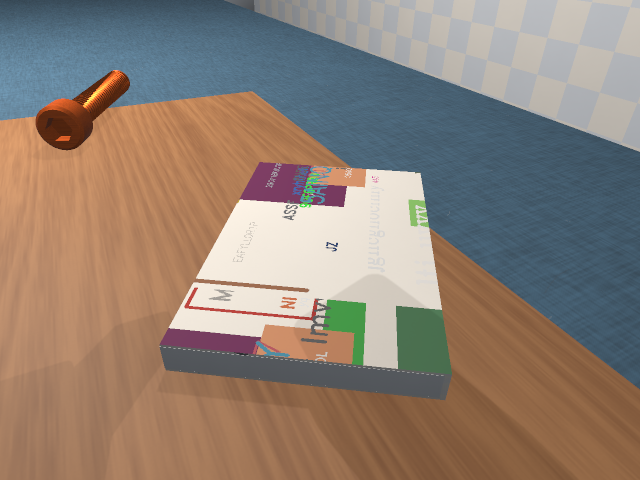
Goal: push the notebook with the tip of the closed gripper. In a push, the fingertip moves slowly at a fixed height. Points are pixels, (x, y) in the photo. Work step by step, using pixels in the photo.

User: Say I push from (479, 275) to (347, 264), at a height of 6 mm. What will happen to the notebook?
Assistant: Center of mass: (325, 246)
Looking along the push, its line passes 12 mm left of the center of mass.
Pushing on the left turns it clockwise.
Answer: It slides, and turns clockwise by about 15° (seen from above).
